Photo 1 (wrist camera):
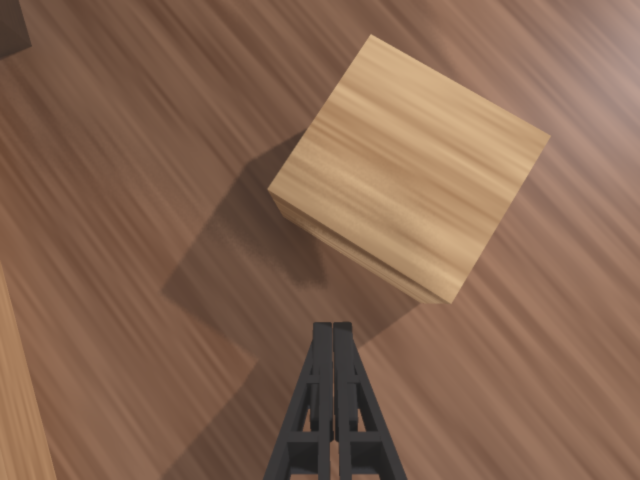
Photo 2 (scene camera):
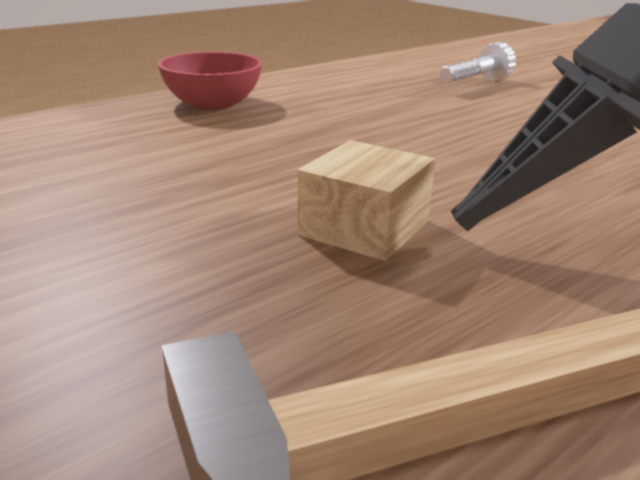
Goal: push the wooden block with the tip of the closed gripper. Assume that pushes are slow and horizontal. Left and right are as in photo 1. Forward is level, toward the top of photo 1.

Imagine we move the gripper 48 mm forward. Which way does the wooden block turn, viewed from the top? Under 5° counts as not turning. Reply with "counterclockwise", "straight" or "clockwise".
clockwise

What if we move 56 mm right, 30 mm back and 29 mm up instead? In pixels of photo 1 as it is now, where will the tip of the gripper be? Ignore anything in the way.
[572, 473]

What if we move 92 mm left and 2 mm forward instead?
[49, 325]

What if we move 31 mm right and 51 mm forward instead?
[426, 176]

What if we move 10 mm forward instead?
[332, 300]
